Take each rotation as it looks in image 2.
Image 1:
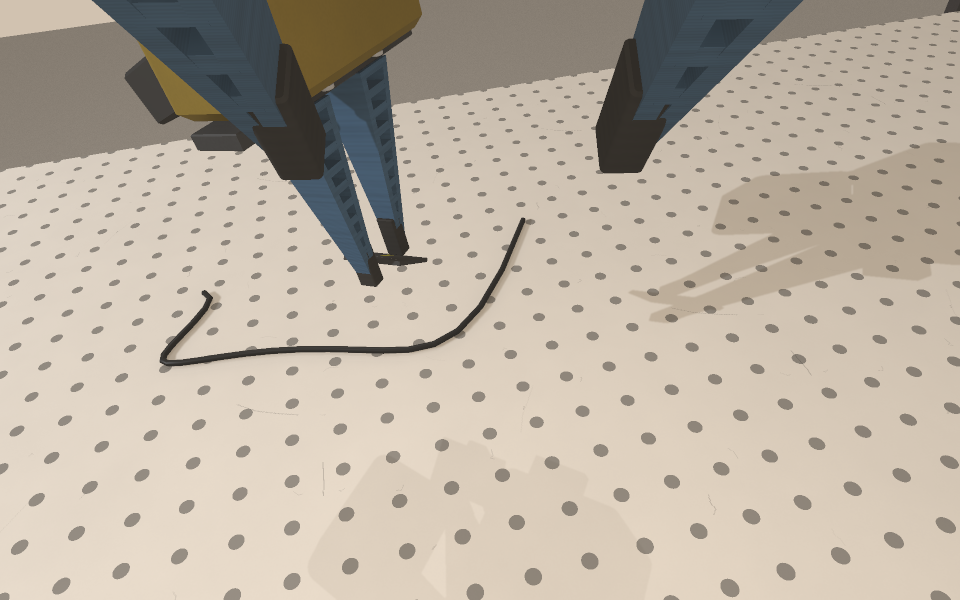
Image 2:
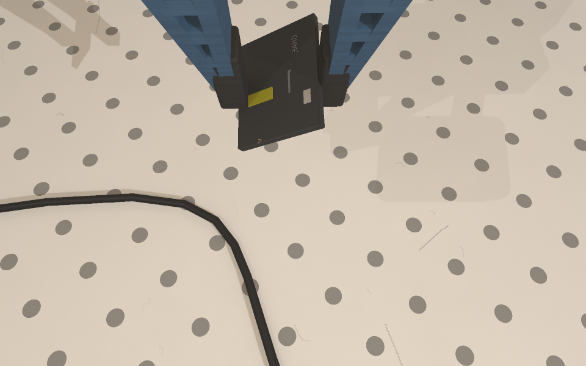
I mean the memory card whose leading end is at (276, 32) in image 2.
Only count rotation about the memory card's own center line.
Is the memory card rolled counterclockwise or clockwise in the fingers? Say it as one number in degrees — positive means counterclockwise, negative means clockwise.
+32
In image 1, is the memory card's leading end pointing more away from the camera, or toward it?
Toward
